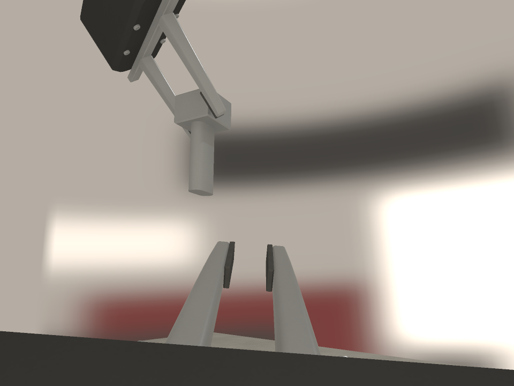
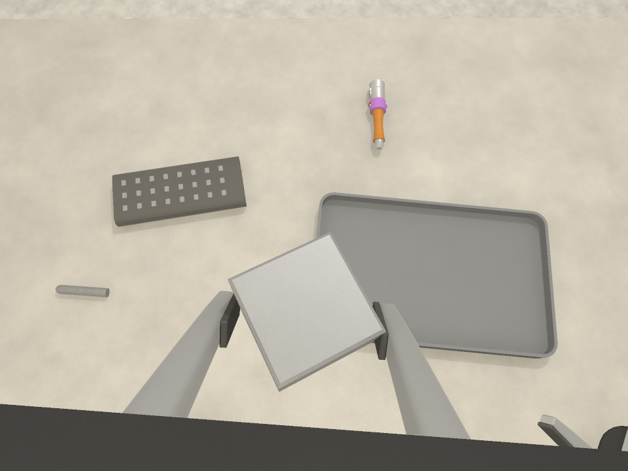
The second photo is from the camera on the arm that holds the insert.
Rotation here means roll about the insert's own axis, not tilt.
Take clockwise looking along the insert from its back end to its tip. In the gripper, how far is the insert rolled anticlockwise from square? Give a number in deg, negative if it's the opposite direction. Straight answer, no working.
+31.3
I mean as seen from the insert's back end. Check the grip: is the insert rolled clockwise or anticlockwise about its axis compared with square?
anticlockwise
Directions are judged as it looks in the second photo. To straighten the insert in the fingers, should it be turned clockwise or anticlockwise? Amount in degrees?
clockwise, 31.3°
